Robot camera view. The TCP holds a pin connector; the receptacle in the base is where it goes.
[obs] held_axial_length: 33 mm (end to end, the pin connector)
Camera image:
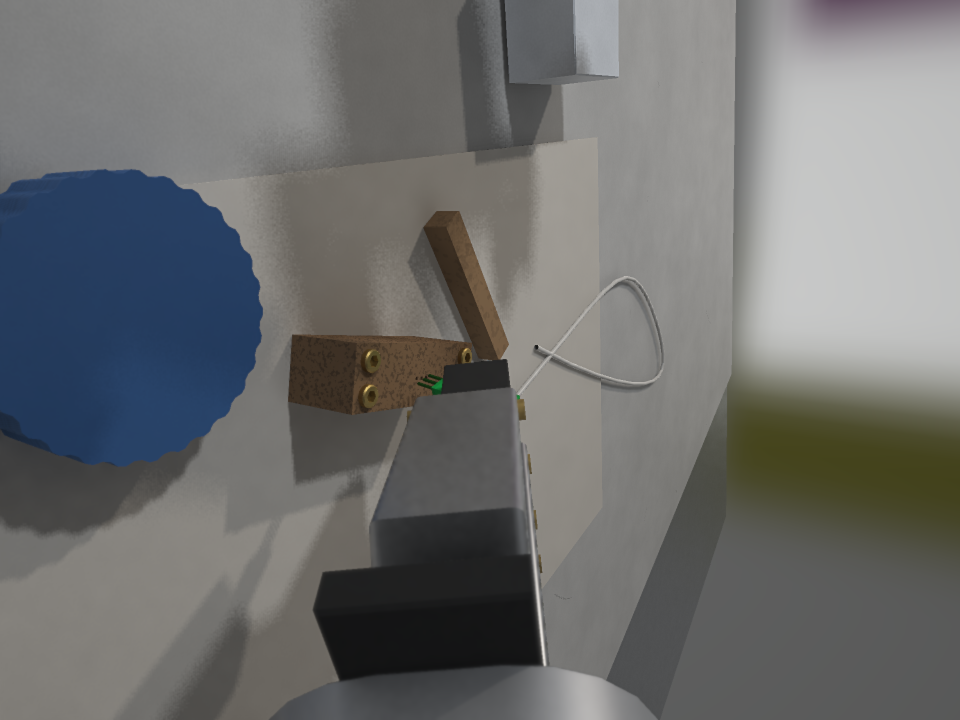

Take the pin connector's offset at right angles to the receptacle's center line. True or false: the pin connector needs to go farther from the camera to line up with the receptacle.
True
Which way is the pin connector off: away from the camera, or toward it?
toward
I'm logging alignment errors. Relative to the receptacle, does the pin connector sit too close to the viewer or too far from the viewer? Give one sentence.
It sits too close to the viewer.
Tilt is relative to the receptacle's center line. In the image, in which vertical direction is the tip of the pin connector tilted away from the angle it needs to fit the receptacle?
Up
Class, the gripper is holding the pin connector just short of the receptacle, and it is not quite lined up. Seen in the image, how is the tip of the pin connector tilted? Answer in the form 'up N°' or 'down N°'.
up 7°
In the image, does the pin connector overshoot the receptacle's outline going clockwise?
No.
